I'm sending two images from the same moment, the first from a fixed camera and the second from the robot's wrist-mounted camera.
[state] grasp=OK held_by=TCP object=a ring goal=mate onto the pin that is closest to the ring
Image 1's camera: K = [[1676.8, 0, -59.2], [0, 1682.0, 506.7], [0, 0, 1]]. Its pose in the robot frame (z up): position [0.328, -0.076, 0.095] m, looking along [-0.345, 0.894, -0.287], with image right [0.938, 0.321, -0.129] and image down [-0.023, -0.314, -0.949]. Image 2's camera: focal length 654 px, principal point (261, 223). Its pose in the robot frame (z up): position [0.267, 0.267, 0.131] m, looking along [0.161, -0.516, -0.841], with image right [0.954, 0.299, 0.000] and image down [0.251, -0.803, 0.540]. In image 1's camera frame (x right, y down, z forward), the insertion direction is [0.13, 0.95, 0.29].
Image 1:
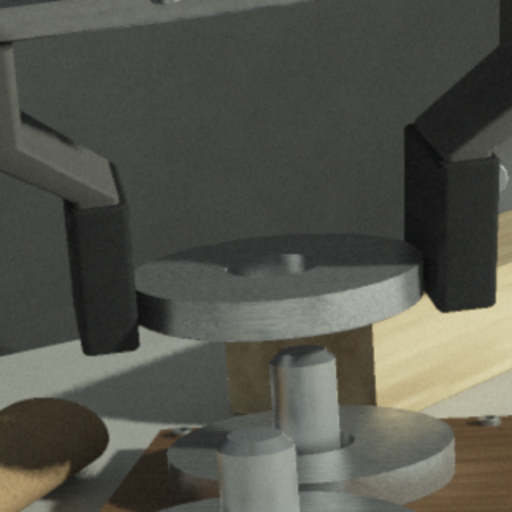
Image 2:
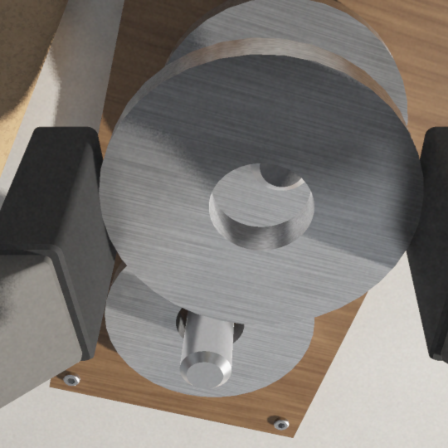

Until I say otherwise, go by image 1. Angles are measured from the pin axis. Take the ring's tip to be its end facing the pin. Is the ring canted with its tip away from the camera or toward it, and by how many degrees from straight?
Tip away from the camera, 3°

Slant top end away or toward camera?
away

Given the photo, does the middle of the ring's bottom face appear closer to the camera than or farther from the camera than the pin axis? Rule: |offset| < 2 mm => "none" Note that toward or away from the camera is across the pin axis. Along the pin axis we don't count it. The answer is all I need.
none

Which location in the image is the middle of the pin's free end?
(301, 350)

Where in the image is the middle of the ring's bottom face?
(275, 302)

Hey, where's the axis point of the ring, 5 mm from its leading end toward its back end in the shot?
(273, 274)

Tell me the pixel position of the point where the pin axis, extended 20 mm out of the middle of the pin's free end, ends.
(293, 237)

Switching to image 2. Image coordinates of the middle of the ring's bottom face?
(261, 186)

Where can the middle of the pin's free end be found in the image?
(282, 167)

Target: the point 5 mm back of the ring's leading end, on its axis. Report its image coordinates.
(261, 203)

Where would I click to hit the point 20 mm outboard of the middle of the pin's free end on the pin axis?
(286, 229)

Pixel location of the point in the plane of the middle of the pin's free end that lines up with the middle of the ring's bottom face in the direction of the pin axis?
(261, 161)

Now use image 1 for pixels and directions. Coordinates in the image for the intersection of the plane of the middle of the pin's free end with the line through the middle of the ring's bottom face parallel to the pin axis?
(279, 351)
